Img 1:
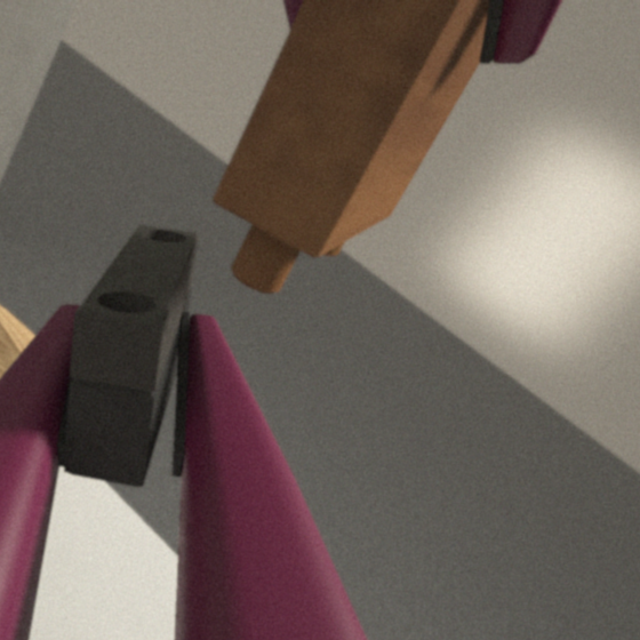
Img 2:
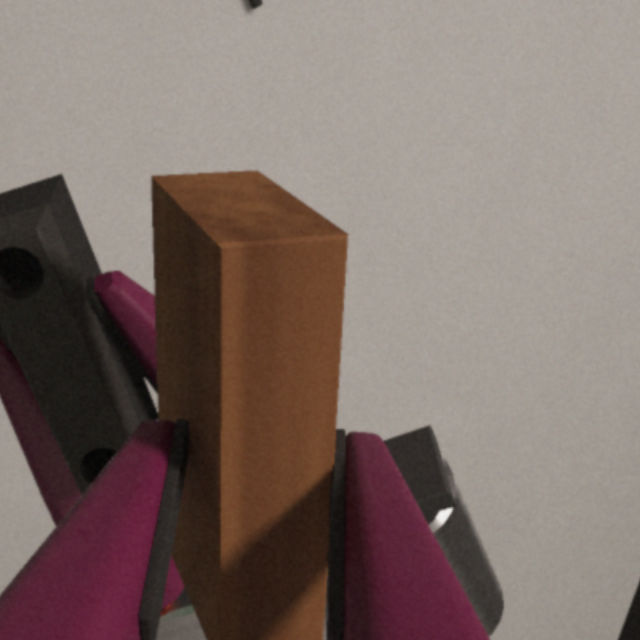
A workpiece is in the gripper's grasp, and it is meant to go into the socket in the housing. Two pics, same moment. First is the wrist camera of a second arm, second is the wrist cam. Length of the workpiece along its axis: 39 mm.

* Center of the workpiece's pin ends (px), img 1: [290, 263]
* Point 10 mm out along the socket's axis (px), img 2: [52, 411]

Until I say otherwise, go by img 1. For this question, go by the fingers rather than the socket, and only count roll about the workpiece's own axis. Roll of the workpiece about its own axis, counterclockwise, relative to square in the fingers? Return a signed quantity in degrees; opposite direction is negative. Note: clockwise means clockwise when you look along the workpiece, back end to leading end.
+1
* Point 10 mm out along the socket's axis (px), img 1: [156, 195]
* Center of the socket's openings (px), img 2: [63, 376]
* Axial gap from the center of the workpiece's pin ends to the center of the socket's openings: 2.9 mm
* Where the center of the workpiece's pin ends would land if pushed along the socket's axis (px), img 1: [286, 282]

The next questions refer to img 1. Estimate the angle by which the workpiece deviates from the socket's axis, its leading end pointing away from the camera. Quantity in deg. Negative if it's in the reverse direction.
+1

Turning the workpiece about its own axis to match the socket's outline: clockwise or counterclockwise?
Counterclockwise

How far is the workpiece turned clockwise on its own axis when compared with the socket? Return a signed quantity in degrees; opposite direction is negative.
+18
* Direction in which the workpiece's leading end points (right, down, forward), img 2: [-0.27, -0.46, 0.84]
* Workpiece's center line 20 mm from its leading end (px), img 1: [362, 128]
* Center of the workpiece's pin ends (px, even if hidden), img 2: [190, 343]
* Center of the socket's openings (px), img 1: [148, 264]
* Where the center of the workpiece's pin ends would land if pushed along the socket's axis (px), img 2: [191, 334]

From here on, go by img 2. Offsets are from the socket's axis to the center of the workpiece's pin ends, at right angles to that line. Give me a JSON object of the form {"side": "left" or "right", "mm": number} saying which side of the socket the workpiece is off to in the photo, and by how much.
{"side": "right", "mm": 16.7}

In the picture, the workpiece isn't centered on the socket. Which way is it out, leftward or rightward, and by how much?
Rightward, 16.7 mm
